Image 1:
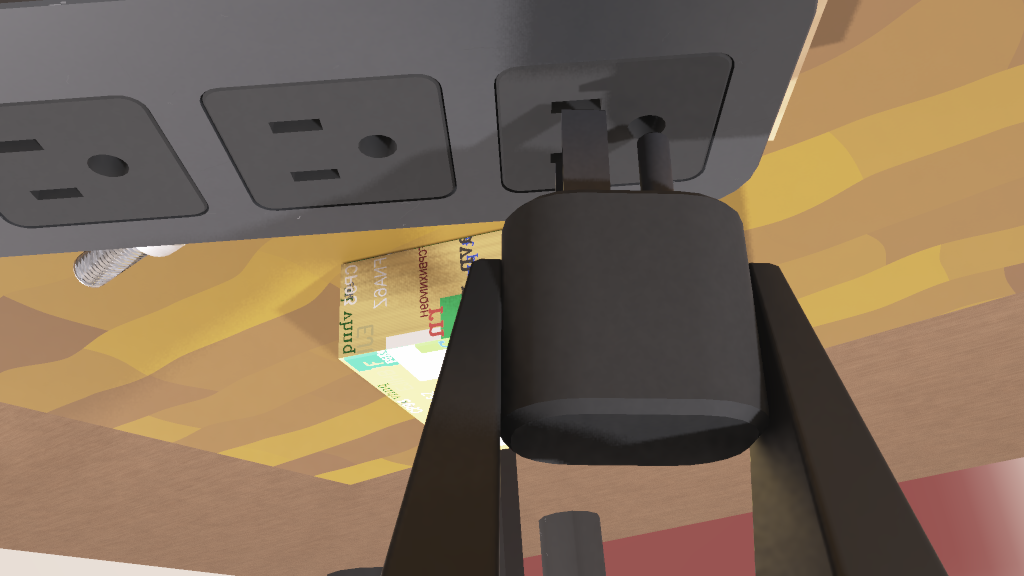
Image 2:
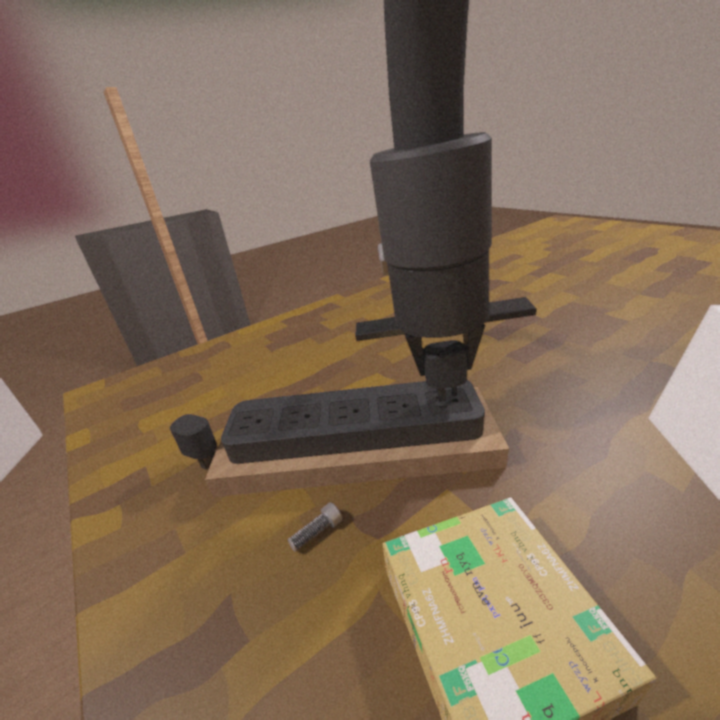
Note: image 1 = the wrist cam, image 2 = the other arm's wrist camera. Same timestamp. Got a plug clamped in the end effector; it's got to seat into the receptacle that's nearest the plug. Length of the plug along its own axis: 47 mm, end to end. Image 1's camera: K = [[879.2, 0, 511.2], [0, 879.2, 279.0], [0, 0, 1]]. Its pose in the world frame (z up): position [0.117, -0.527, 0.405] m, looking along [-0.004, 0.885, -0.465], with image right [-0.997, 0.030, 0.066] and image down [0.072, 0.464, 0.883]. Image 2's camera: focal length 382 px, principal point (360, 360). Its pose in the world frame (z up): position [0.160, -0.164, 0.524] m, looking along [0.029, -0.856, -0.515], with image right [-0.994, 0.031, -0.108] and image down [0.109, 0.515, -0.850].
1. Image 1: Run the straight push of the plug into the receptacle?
No. Tilt the plug's back end 4 degrees right, pivoting on its tip. Turn it 3 degrees counterclockwise, as seen from its back end. Shift the plug 1 mm left and 3 mm farther from the camera. Then guide it straight in.
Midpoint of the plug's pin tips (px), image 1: (613, 138)
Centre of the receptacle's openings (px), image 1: (608, 130)
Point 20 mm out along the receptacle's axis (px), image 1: (624, 242)
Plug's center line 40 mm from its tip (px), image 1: (629, 391)
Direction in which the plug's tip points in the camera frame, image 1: [0.00, -0.88, 0.47]
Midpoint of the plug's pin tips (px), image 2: (447, 395)
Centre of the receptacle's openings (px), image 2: (448, 401)
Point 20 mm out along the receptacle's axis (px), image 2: (448, 381)
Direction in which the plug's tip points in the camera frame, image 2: [0.18, 0.84, 0.51]
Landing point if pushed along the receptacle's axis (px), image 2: (447, 399)
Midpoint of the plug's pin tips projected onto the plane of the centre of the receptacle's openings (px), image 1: (610, 119)

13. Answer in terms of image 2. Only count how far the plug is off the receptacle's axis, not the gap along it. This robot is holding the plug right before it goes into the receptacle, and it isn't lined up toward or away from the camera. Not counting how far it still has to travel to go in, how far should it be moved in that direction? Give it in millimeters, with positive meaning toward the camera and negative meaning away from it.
+3 mm

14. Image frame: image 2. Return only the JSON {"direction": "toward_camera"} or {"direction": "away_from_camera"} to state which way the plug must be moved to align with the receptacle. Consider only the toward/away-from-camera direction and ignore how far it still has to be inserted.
{"direction": "toward_camera"}
